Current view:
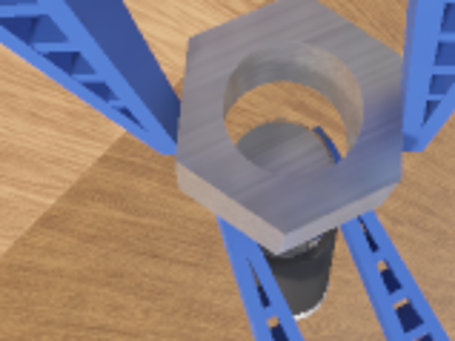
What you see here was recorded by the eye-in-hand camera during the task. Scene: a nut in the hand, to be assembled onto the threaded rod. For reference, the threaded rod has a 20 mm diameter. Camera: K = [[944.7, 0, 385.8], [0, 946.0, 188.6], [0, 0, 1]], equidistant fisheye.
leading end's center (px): (284, 141)
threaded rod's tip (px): (279, 172)
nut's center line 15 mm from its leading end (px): (292, 111)
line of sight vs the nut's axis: 17 degrees
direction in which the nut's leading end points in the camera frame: [-0.18, 0.24, 0.95]
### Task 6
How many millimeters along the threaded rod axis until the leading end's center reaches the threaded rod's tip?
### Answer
Hard to tell from nearly end-on: about 7 to 24 mm. A side view would help.
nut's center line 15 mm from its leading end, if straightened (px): (282, 111)
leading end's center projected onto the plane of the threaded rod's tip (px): (285, 160)
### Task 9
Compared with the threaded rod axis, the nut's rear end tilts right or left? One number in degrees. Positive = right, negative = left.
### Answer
6
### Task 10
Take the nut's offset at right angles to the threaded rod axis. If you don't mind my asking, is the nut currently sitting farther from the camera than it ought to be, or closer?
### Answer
farther
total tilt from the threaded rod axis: 6 degrees
